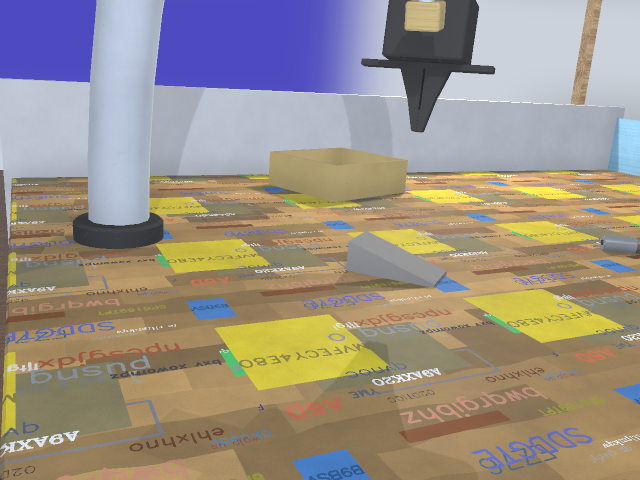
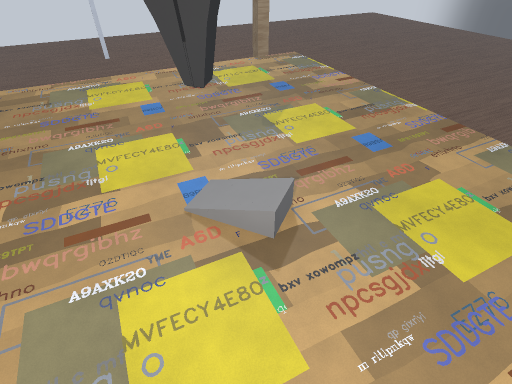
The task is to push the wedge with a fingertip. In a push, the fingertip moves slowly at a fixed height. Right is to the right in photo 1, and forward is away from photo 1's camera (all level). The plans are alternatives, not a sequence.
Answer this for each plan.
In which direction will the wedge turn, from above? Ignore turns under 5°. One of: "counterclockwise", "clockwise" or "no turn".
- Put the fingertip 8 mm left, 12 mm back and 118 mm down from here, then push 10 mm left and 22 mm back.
no turn
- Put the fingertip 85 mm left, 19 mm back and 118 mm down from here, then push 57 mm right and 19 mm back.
clockwise
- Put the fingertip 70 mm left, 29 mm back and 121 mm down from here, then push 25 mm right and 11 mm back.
no turn
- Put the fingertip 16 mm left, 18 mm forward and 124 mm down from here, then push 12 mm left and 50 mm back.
counterclockwise
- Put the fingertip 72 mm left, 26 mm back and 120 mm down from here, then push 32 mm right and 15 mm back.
no turn
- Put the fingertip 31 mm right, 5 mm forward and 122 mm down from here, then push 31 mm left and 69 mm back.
clockwise
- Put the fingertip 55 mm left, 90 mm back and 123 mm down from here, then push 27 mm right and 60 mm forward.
clockwise
